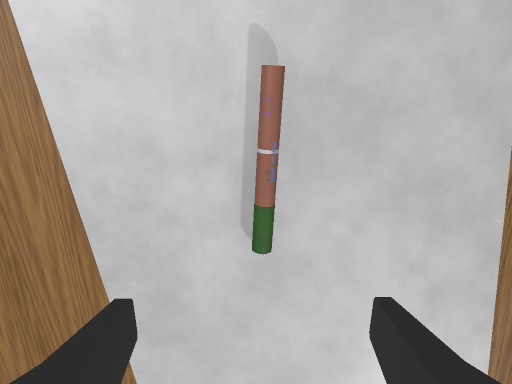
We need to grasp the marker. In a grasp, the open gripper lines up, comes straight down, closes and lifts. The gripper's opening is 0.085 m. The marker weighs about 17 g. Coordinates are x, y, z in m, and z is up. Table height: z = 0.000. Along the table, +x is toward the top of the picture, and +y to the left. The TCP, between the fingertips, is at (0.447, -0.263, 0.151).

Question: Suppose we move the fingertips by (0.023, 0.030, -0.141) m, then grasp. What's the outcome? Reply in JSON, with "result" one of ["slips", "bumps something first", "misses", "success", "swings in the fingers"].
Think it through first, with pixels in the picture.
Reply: Open fingertips: (154, 162) and (270, 162)
Their height above the table: 0.011 m
Way in: a finger hits the marker at (270, 153).
Answer: {"result": "bumps something first"}

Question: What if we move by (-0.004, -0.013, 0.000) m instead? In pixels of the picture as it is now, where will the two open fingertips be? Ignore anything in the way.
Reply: (172, 325) and (406, 324)

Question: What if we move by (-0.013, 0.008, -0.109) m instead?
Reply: (179, 225) and (303, 225)

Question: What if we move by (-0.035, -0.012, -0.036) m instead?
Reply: (192, 326) and (364, 325)

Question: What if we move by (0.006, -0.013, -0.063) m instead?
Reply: (198, 227) and (358, 227)
